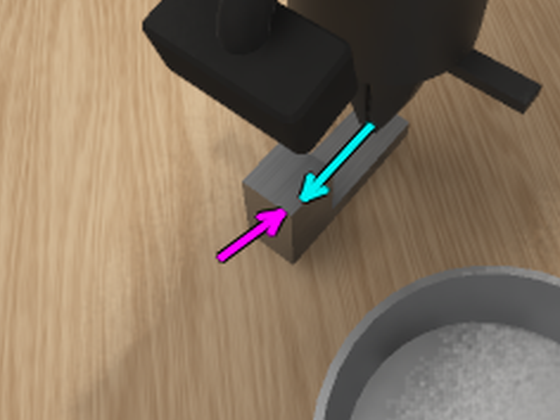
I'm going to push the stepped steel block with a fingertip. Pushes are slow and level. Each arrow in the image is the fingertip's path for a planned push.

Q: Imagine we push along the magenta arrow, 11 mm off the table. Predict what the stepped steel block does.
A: It slides along with almost no turn.
